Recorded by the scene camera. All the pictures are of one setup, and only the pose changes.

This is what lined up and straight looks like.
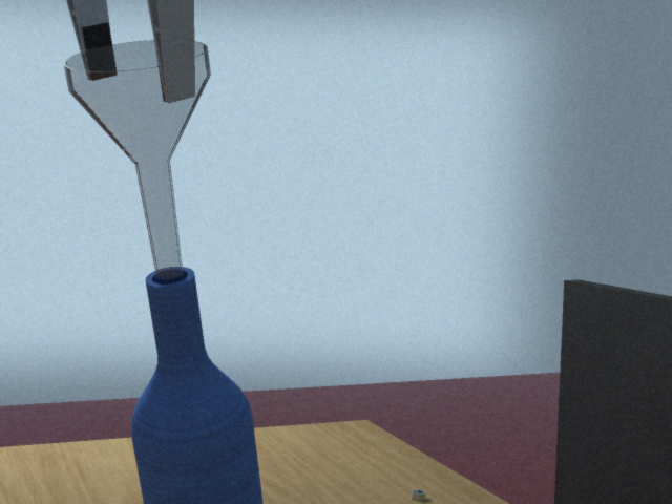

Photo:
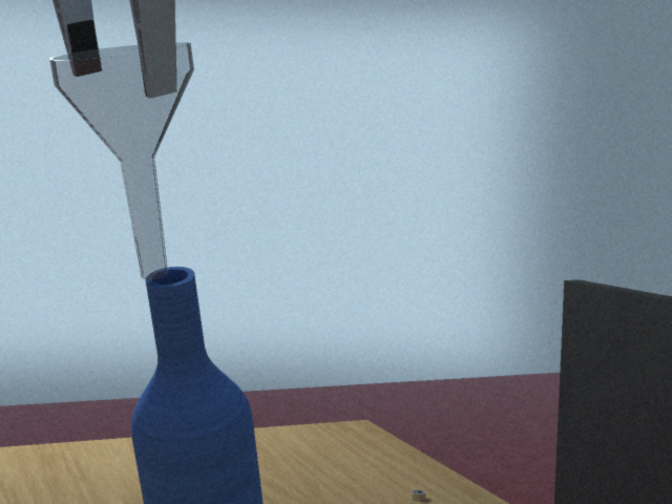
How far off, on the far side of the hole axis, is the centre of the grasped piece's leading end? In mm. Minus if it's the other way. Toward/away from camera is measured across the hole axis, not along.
-0.7

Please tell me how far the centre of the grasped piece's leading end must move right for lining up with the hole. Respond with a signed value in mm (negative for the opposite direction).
6.1

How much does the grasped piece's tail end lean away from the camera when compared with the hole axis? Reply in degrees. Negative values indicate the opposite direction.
7

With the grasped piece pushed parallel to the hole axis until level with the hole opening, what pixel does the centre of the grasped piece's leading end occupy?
(155, 279)

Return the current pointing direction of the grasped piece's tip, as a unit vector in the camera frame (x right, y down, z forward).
[0.09, 0.95, 0.28]

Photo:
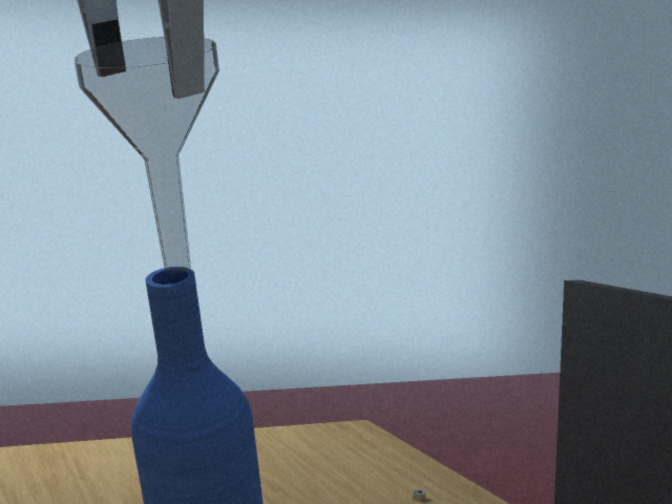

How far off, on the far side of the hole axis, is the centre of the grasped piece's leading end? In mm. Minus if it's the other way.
4.7

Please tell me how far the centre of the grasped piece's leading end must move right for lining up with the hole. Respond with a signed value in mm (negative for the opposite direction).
-3.7

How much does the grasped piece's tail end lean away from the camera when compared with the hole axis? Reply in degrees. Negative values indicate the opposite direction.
0

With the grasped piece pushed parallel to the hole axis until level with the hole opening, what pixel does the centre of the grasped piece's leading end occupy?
(178, 270)

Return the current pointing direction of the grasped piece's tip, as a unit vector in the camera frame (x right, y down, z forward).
[0.07, 0.91, 0.40]

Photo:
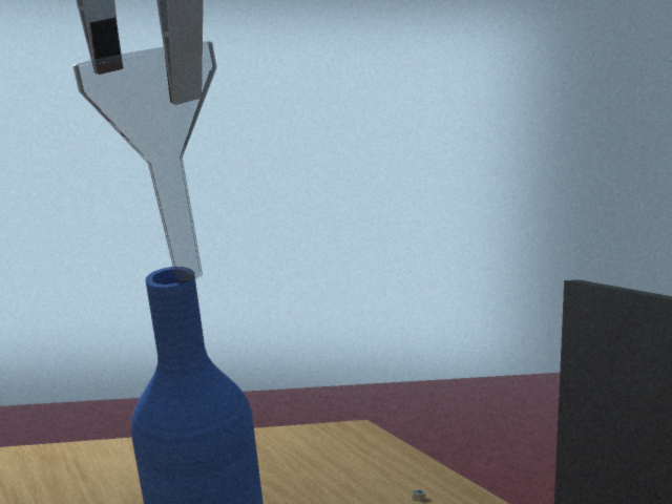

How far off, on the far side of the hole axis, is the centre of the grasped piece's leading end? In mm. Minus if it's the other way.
-5.4

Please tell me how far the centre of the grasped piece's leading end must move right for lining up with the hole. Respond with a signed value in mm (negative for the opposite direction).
-7.8

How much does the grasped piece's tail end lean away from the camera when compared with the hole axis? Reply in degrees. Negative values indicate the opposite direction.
9

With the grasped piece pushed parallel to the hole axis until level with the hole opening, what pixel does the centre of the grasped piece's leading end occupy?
(189, 279)

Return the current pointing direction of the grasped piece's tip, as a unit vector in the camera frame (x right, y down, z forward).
[0.16, 0.95, 0.27]

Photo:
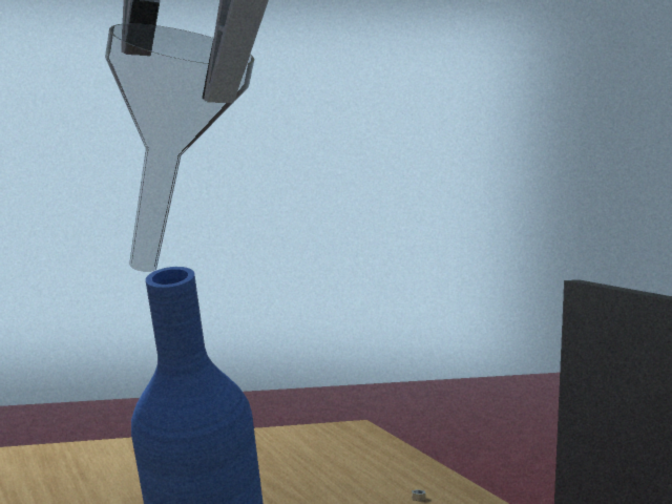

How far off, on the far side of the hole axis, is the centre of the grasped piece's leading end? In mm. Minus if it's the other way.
-6.7

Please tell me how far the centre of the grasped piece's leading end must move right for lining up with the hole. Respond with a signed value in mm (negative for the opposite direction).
10.1

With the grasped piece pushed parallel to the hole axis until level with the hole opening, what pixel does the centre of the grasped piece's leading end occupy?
(146, 287)

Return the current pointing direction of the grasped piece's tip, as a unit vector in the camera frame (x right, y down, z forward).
[-0.23, 0.90, 0.36]

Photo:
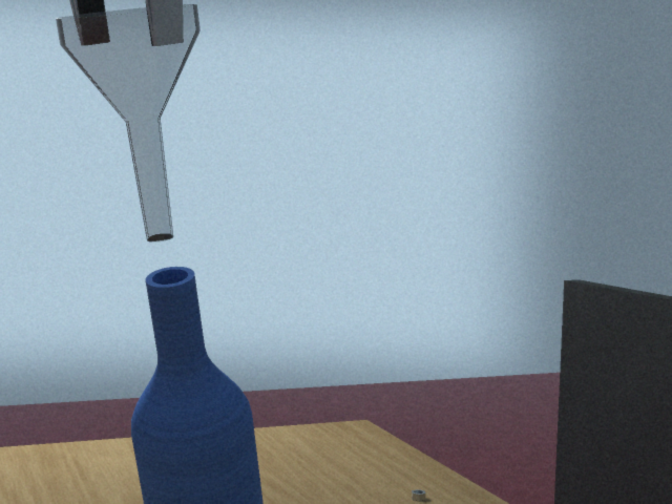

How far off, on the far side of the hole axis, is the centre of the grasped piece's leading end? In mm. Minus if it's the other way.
4.2

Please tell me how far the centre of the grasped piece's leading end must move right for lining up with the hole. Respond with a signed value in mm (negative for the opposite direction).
1.6

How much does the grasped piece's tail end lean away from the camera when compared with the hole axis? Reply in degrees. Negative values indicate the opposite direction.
7

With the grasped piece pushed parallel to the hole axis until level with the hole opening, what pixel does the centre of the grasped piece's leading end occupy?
(165, 273)

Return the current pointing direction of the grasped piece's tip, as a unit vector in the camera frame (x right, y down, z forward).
[0.09, 0.96, 0.28]

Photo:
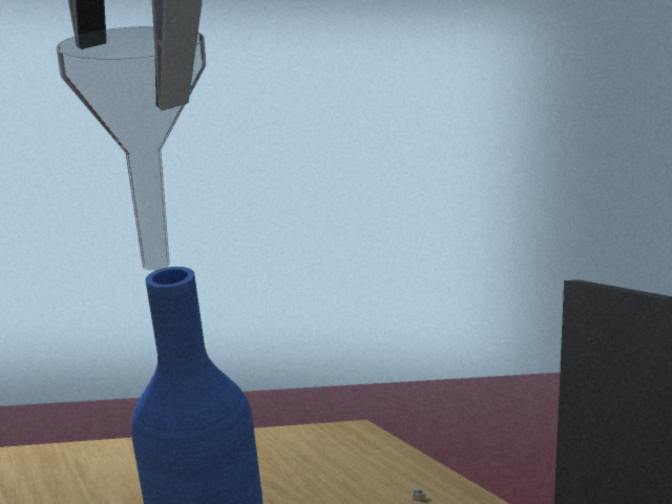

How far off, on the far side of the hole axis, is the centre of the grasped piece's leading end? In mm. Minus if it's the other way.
-2.5

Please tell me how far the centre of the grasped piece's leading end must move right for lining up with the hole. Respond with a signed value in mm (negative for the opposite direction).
4.9

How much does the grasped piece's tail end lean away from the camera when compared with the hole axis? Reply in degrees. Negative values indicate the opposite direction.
-2

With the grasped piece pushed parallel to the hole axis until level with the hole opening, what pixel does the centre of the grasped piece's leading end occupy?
(158, 280)

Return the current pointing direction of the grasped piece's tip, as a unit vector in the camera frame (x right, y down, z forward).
[0.03, 0.91, 0.42]

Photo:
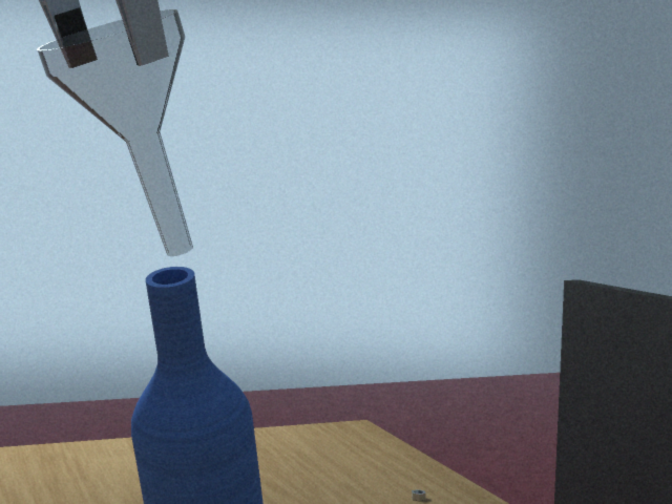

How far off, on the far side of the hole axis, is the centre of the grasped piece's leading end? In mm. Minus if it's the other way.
-4.7

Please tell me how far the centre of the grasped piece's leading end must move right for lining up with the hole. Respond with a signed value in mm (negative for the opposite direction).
-5.6

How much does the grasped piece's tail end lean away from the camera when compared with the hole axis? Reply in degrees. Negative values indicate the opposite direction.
5

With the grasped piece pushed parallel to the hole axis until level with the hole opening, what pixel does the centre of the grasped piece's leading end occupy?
(184, 279)

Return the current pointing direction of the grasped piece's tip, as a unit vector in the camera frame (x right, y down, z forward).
[0.24, 0.91, 0.35]
